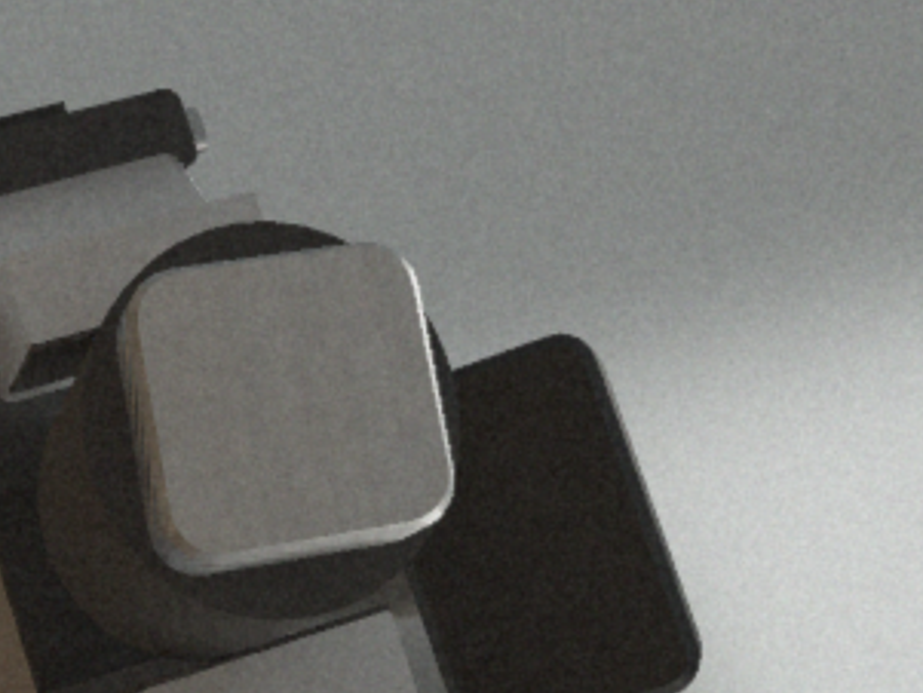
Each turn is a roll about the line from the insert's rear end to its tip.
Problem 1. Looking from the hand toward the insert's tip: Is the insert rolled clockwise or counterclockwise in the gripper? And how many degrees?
8 degrees counterclockwise
